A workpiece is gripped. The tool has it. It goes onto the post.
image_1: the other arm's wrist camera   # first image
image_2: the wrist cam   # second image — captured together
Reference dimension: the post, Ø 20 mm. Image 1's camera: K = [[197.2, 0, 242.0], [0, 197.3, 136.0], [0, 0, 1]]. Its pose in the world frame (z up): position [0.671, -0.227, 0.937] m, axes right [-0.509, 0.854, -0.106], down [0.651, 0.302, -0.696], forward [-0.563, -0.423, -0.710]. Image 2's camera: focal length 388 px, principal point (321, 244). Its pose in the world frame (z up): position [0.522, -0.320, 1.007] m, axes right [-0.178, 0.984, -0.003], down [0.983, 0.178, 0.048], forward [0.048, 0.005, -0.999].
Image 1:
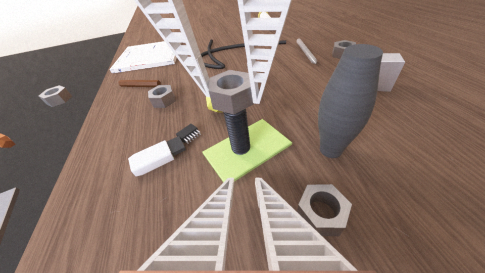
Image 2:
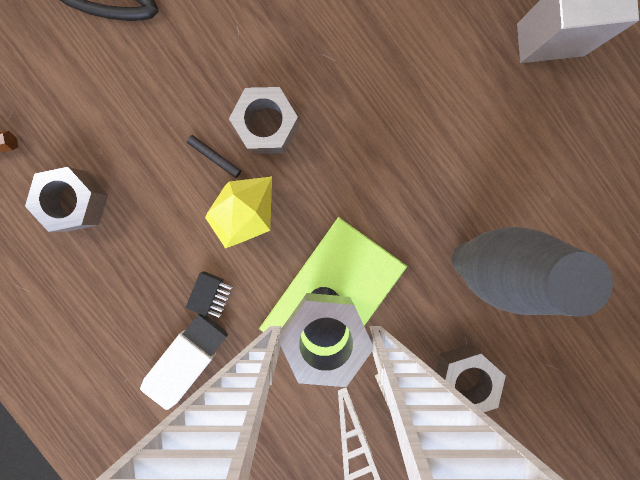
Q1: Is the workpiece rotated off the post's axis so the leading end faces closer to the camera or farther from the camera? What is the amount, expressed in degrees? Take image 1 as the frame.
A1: Farther, 1°
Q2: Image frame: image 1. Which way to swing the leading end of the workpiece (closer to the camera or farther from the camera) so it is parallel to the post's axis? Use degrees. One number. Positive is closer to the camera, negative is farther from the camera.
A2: 1
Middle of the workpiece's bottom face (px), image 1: (232, 100)
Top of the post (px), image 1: (234, 107)
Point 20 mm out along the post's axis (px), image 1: (230, 87)
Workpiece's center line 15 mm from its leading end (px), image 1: (230, 83)
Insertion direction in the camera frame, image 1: [0.11, 0.70, 0.71]
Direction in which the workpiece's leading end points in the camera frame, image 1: [0.08, 0.69, 0.72]
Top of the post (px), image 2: (324, 326)
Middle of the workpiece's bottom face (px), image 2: (324, 331)
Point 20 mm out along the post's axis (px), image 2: (325, 339)
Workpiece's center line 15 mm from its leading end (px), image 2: (326, 342)
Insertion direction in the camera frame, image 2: [0.00, -0.05, 1.00]
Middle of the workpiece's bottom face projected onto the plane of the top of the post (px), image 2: (324, 327)
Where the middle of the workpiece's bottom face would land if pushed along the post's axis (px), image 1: (234, 108)
